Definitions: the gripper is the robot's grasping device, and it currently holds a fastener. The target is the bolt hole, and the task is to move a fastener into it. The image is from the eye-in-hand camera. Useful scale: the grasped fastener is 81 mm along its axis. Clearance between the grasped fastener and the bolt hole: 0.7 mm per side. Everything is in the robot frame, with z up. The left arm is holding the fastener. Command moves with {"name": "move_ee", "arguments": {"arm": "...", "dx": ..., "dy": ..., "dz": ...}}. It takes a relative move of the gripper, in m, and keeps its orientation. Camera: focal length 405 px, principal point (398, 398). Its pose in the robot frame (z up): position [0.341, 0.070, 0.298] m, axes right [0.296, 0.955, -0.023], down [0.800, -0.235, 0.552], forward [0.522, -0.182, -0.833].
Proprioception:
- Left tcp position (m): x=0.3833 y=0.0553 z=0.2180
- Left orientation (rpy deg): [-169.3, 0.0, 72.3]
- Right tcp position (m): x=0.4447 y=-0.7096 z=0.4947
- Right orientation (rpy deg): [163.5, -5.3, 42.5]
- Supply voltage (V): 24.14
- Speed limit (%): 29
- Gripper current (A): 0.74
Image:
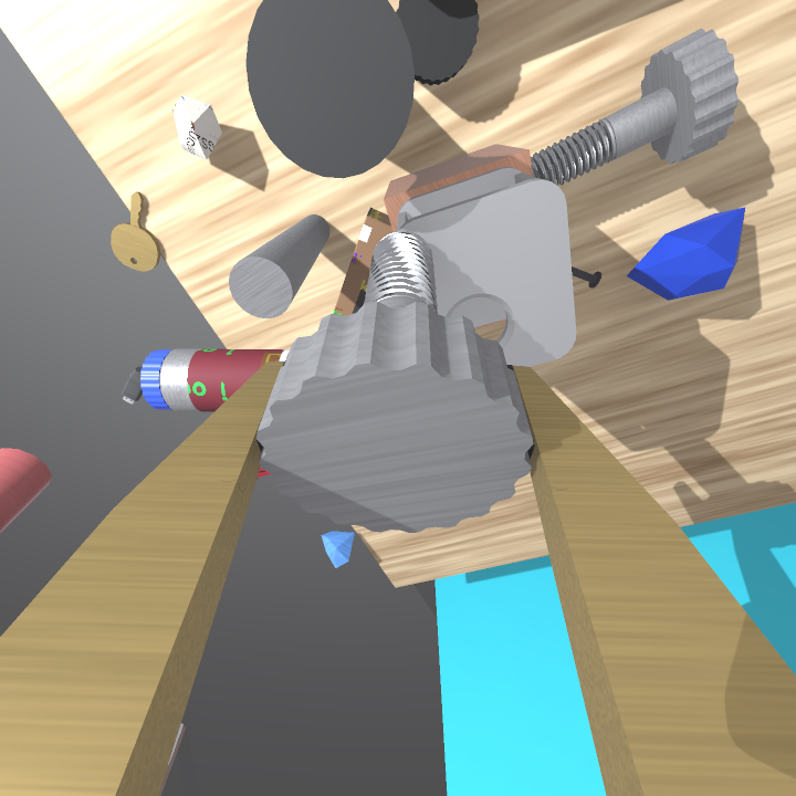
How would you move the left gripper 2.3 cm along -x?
{"name": "move_ee", "arguments": {"arm": "left", "dx": -0.0230, "dy": 0.0000, "dz": 0.0000}}
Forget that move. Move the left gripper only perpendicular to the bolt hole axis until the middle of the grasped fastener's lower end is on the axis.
{"name": "move_ee", "arguments": {"arm": "left", "dx": 0.0311, "dy": 0.0189, "dz": 0.0000}}
